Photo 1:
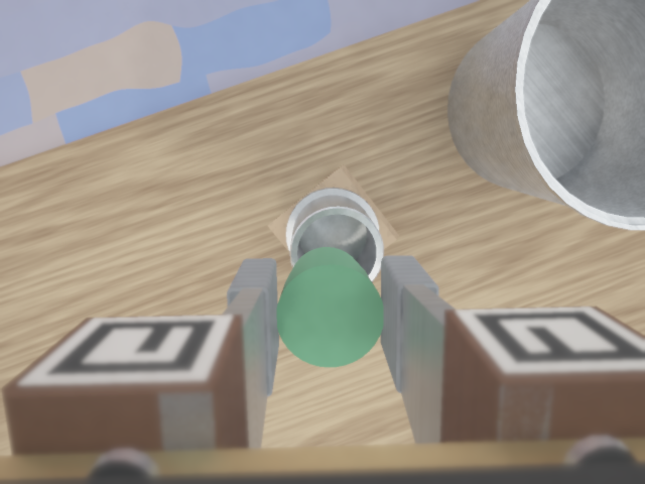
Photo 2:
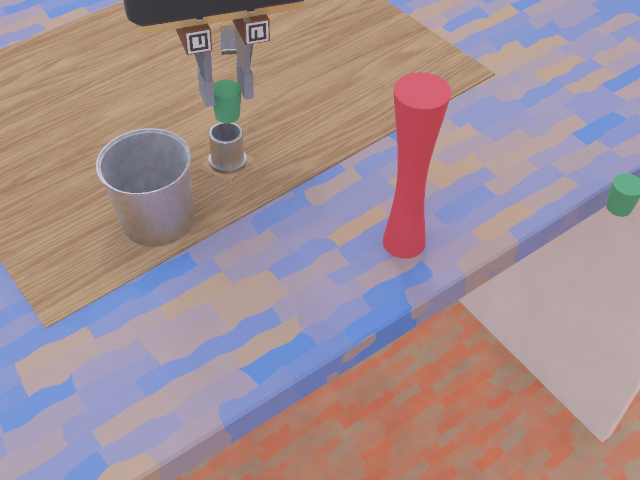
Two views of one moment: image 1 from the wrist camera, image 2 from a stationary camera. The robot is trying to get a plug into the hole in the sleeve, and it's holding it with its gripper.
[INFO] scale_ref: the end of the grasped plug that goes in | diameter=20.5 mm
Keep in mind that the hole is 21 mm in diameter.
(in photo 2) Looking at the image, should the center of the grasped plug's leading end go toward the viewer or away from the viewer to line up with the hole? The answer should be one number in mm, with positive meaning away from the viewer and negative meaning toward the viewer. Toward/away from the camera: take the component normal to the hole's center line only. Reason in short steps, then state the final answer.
Photo 2: leading end at (227, 115), hole at (225, 132)
Photo 1: leading end at (326, 282), hole at (337, 253)
Let g be the gap along the axis, d the offset away from photo 2's camera, and s the offset to the right in photo 2
s ≈ 2.0 mm
In photo 2 it looks 11.7 mm out along the axis: 0.78 g + 0.63 d = 11.7
In photo 1 it looks 6.4 mm out along the axis: 0.23 g + 0.88 d - 0.41 s = 6.4
Solving: g = 10.6 mm, d = 5.4 mm
=> -5.4
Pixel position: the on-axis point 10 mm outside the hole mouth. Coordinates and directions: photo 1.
(339, 262)
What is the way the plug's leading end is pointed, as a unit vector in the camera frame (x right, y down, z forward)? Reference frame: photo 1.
[-0.02, -0.21, 0.98]
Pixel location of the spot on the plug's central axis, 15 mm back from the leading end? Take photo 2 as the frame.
(226, 99)
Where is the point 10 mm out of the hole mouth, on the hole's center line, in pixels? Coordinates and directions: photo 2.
(225, 121)
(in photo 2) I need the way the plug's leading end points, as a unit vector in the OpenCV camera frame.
[-0.04, 0.69, 0.72]
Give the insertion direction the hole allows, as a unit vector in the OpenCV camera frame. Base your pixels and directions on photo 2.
[-0.04, 0.69, 0.72]
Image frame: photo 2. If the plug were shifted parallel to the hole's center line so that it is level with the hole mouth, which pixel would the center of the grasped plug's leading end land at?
(228, 127)
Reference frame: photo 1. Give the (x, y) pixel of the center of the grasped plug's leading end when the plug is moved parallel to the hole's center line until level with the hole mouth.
(325, 271)
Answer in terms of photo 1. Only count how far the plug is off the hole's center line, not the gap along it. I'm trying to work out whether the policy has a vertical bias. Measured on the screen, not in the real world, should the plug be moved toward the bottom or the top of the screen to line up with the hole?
Top
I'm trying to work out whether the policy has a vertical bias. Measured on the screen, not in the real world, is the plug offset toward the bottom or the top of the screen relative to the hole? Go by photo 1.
Bottom
